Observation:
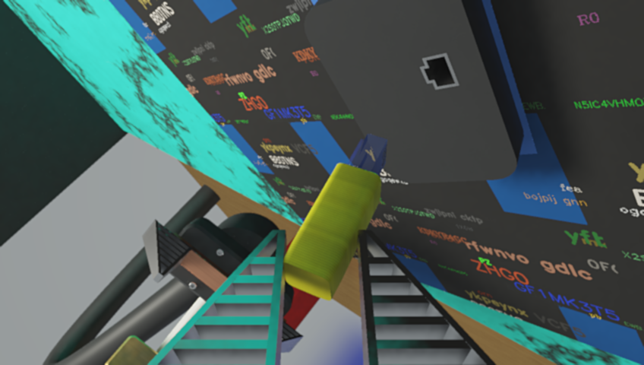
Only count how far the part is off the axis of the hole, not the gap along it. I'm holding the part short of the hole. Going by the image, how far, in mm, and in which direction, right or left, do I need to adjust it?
8.9 mm, right
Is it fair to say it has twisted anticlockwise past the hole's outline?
No
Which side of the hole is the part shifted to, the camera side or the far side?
The far side, 3.4 mm.
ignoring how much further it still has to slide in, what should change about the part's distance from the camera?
make it closer
